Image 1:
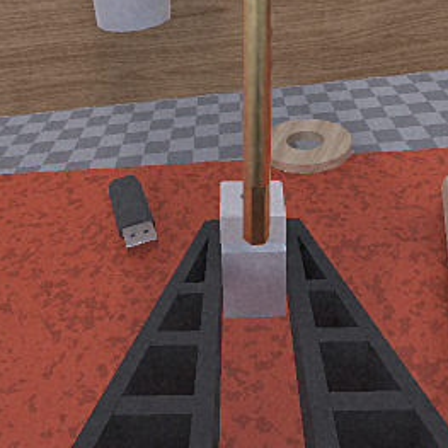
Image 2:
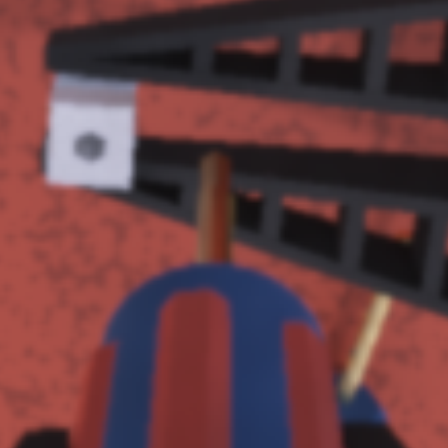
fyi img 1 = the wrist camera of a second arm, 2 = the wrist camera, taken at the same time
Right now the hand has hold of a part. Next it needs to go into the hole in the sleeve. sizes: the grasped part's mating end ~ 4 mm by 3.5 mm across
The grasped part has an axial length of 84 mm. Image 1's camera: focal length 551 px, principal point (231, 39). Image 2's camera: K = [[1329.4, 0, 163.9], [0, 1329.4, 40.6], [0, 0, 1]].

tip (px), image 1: (256, 239)
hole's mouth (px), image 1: (251, 196)
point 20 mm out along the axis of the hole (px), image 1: (249, 94)
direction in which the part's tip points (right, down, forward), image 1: [0.00, 0.96, 0.27]
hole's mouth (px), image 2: (90, 147)
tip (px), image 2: (215, 165)
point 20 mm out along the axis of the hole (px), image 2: (80, 223)
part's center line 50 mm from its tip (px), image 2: (212, 396)
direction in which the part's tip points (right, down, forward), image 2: [0.04, -0.33, 0.94]
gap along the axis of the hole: 3.3 mm
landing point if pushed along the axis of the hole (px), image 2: (214, 153)
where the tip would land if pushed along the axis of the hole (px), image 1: (256, 257)
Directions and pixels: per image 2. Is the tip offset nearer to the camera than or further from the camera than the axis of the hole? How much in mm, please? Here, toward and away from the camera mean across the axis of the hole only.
further, 0.4 mm
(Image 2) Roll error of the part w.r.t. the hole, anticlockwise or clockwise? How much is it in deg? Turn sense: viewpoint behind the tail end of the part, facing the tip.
Can't tell exactly from this view: somewhere between 5° clockwise and 26° anticlockwise. I'd look again from closer, or from another side.
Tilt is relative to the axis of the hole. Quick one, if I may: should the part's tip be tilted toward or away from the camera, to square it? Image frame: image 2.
Toward
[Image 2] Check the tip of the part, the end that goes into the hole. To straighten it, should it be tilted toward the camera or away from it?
Toward the camera
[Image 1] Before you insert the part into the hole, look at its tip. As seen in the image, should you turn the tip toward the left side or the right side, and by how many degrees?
The right side, 2 degrees
